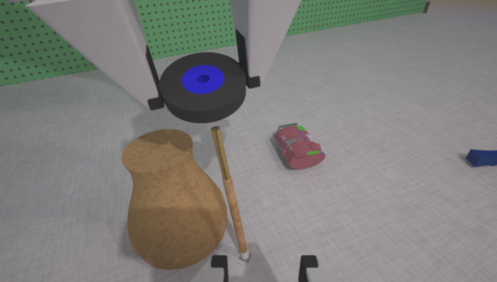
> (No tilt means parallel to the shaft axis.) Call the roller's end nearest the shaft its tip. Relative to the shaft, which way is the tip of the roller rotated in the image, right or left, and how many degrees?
Left, 2 degrees
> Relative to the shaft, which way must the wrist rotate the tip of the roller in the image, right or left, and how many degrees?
Right, 2 degrees
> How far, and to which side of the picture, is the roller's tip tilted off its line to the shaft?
2° to the left
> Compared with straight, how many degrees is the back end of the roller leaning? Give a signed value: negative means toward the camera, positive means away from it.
-22°
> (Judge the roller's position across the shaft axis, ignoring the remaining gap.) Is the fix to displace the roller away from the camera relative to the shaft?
No
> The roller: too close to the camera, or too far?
Too far
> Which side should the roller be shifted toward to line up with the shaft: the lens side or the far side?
the lens side
